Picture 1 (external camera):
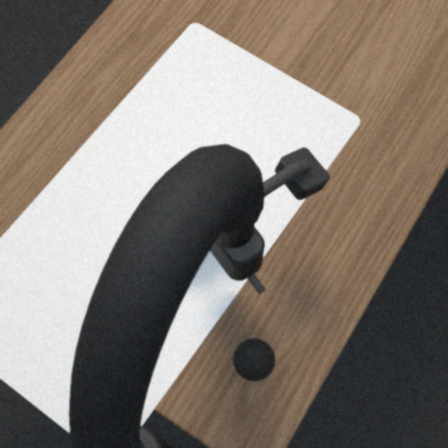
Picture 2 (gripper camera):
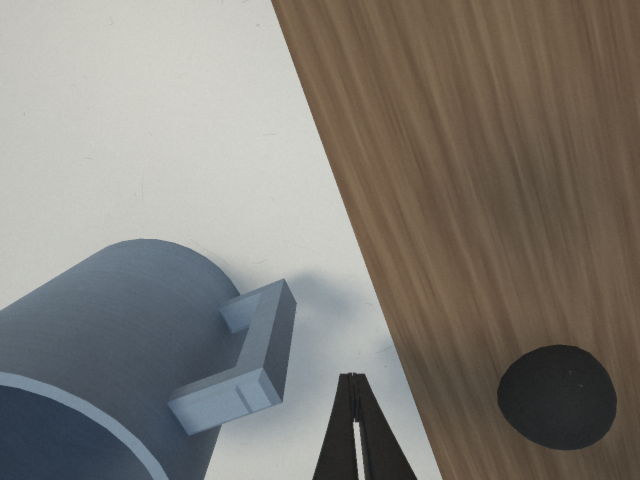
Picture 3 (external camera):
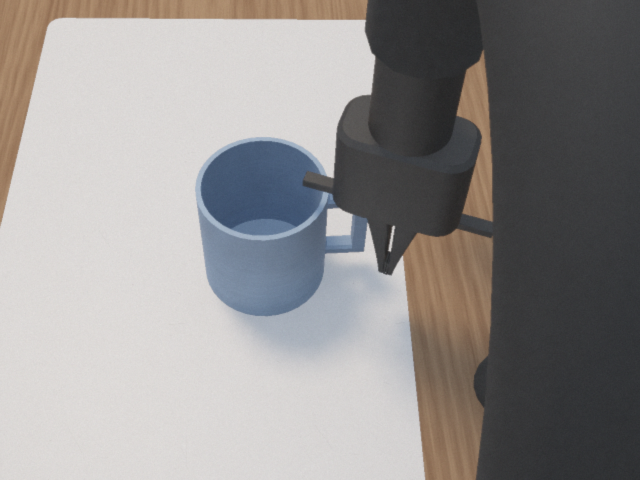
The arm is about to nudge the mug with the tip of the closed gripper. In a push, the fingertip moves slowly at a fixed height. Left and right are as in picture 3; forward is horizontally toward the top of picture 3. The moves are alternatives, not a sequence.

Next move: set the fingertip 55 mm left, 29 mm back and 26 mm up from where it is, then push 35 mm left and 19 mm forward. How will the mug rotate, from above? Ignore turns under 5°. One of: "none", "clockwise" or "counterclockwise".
clockwise

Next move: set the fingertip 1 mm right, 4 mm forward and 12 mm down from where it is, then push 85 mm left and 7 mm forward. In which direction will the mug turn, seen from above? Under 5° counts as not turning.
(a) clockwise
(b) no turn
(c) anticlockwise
a

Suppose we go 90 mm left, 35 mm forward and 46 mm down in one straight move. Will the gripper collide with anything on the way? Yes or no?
Yes
